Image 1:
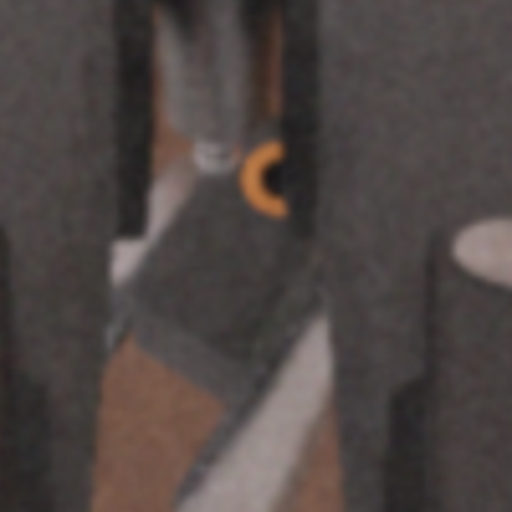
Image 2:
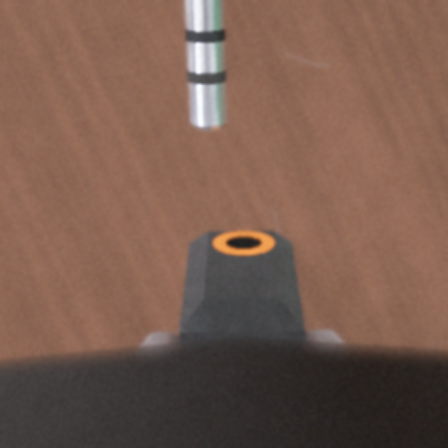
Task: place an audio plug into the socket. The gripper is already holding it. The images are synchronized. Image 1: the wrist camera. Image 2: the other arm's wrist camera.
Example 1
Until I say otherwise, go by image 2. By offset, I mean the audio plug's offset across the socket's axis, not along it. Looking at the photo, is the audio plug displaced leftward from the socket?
Yes
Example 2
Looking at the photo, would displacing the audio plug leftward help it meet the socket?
No
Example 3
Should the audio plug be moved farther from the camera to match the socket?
Yes
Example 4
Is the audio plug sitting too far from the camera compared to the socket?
No
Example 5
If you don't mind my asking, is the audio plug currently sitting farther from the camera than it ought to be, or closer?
closer
